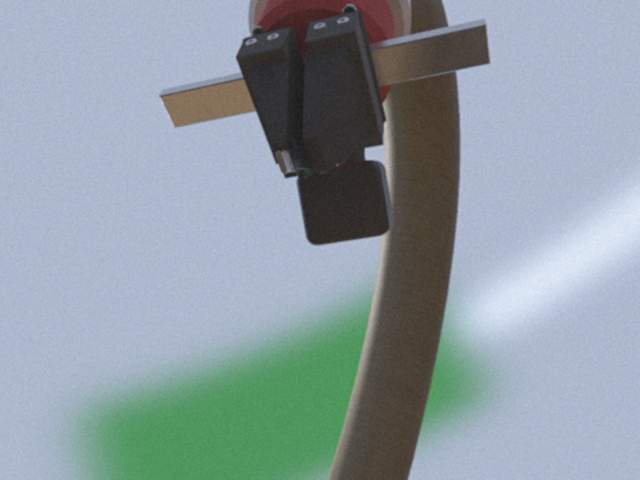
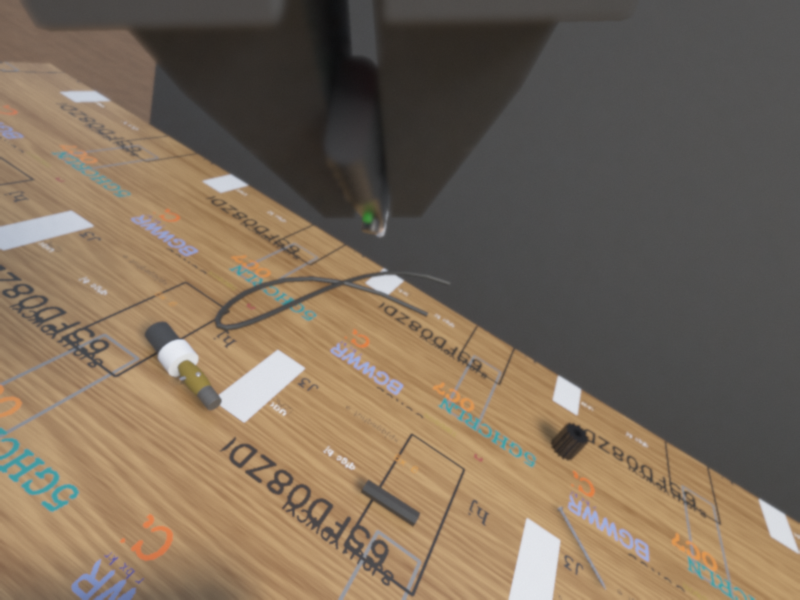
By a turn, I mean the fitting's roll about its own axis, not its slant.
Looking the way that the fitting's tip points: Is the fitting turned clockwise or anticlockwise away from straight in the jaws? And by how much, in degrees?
clockwise, 9.6°

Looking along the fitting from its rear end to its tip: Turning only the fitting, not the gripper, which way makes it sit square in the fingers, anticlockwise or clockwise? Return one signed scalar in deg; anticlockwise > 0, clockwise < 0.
9.6

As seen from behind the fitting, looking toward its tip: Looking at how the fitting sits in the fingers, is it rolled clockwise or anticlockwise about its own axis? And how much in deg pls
clockwise, 9.6°
